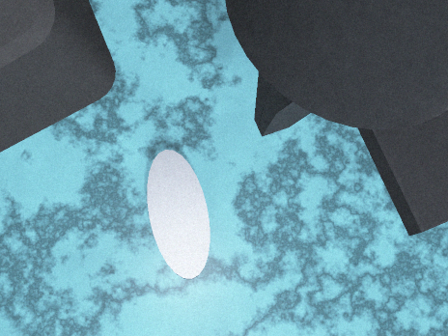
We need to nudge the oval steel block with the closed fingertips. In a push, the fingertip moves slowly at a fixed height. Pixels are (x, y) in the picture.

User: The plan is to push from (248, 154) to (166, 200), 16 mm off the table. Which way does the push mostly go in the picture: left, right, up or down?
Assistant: left

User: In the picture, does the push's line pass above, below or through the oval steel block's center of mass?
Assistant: Above it

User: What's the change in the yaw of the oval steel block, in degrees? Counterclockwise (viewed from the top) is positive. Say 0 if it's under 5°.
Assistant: 27
